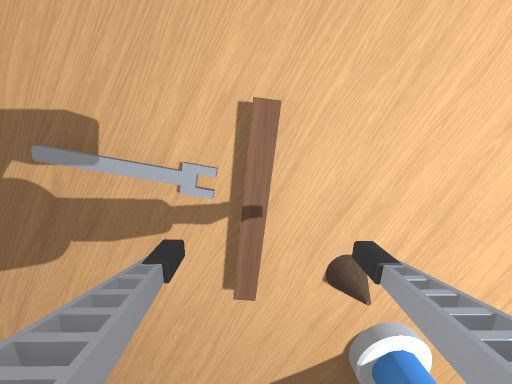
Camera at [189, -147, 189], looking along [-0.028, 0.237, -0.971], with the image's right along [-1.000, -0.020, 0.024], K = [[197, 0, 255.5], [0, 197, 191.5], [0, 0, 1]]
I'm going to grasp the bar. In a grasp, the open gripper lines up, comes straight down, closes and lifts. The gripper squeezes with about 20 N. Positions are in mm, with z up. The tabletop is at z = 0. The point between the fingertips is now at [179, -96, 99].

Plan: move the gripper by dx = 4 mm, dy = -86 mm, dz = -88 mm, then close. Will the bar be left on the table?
No

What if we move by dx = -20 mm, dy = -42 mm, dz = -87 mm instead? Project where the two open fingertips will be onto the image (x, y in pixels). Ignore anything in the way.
[236, 154] and [332, 156]

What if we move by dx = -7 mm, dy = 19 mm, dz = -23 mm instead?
[210, 256] and [341, 257]
